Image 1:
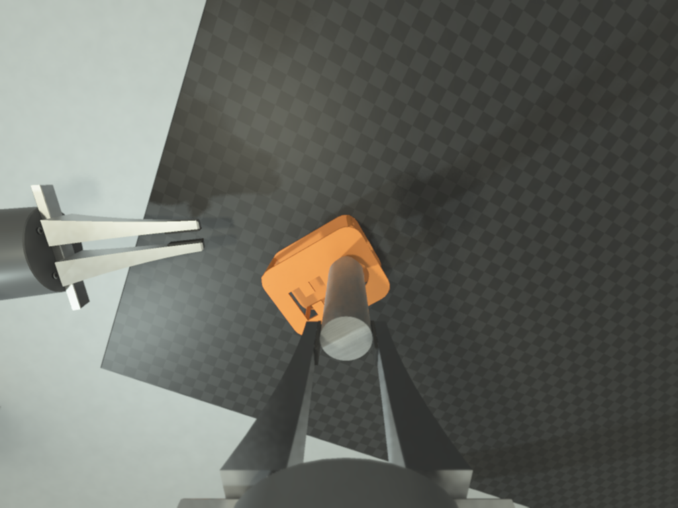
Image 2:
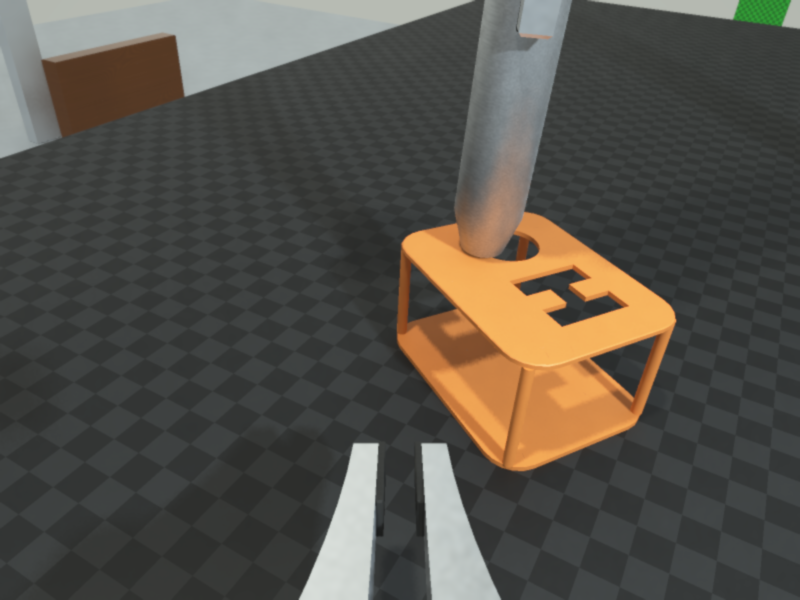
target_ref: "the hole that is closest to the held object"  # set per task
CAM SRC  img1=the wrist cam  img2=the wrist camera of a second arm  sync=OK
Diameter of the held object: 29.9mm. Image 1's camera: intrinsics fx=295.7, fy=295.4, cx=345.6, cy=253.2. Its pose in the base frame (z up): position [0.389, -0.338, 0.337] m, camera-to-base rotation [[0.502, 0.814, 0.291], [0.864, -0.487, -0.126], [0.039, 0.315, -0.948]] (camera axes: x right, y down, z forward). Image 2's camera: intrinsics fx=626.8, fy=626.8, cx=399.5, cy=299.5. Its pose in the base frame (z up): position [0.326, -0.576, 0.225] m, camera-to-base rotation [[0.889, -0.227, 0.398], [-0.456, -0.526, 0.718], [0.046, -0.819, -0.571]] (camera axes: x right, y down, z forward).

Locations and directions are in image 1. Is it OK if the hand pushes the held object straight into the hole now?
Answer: Not yet. Swing the held object's rear end 2° right, pivoting on its leading end. Move the held object 5.1 mm right and 12.8 mm to the far side. Then push it straight in.
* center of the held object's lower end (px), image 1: [346, 265]
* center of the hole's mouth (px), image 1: [353, 276]
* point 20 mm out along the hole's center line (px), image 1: [354, 285]
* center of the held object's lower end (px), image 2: [481, 246]
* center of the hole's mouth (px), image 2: [506, 244]
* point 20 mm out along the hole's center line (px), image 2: [513, 204]
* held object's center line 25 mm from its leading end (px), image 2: [491, 196]
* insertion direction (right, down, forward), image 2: [-0.05, 0.82, 0.57]
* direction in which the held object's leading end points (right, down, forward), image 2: [-0.08, 0.79, 0.60]
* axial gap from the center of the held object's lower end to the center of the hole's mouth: 2.0 mm
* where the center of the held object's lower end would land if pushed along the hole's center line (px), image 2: [481, 249]
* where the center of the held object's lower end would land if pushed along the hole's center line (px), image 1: [346, 264]

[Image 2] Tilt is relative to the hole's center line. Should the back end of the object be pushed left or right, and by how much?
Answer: Left, 2°

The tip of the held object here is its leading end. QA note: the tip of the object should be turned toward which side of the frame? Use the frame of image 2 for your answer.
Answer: Right
